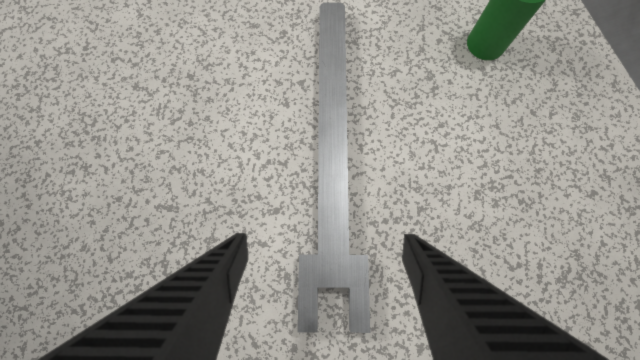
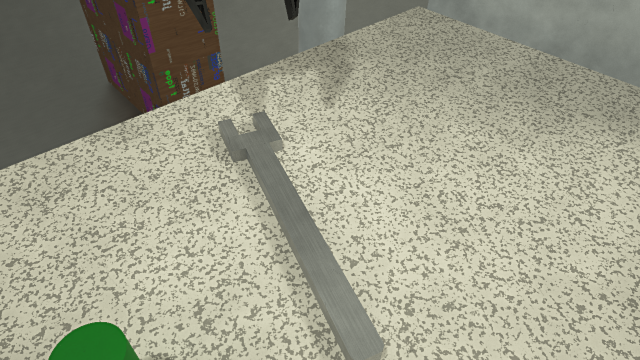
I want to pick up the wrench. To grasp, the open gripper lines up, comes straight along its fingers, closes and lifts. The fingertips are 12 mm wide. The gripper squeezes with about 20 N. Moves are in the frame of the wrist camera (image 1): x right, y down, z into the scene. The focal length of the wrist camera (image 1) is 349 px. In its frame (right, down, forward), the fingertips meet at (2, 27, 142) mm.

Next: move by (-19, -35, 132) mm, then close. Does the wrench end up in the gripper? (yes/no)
no

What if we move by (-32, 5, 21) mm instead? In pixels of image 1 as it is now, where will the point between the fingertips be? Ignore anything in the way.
(254, 248)

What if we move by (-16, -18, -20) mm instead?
(280, 205)

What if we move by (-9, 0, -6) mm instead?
(301, 249)
